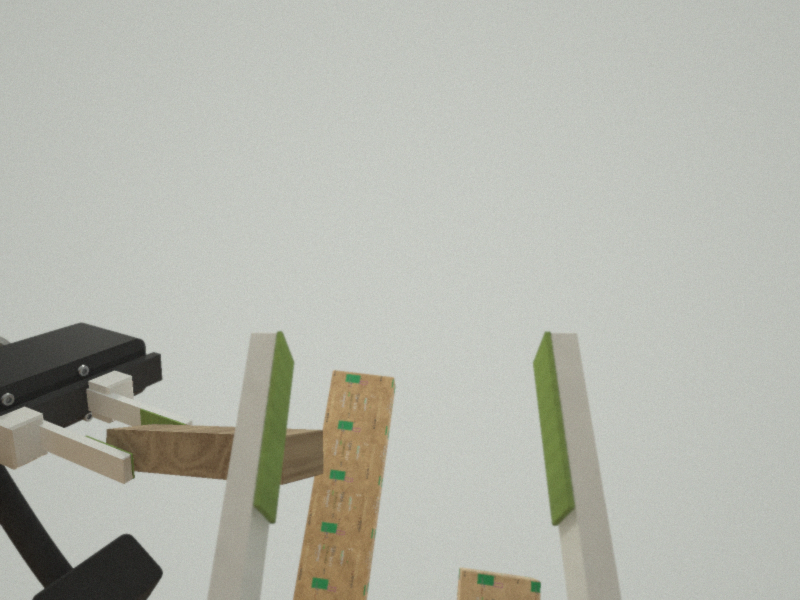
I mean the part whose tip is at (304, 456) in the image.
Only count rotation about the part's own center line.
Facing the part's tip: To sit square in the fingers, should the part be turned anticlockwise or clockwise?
Anticlockwise
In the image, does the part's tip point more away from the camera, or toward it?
Toward
